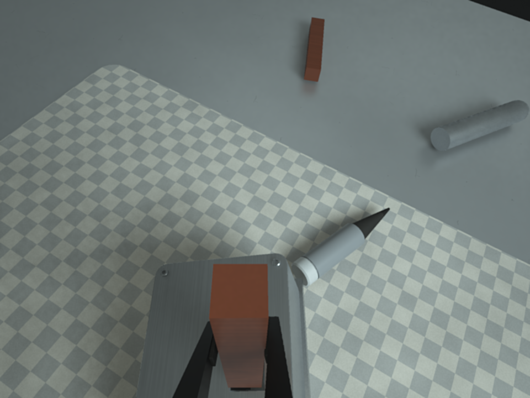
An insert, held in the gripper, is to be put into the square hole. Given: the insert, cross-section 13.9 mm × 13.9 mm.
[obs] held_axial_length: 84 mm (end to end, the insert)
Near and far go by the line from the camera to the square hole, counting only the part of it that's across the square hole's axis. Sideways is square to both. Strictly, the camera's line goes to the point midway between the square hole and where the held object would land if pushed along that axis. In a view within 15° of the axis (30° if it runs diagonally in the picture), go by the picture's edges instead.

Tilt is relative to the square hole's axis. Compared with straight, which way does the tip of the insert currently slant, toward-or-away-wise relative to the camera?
Away from the camera
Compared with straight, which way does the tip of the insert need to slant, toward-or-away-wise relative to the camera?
Toward the camera
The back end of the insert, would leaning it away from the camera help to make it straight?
Yes
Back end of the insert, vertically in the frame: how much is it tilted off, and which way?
10°, up
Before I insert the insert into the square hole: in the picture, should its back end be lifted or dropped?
Dropped
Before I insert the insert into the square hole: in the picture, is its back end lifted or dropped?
Lifted
